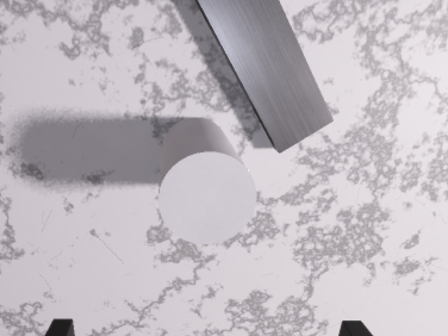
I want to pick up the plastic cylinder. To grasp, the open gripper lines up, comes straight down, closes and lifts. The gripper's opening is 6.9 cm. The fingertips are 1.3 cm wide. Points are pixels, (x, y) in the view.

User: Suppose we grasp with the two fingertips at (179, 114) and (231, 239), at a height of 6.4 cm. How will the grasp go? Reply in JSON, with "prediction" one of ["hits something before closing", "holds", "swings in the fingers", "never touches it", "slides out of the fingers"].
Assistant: {"prediction": "holds"}
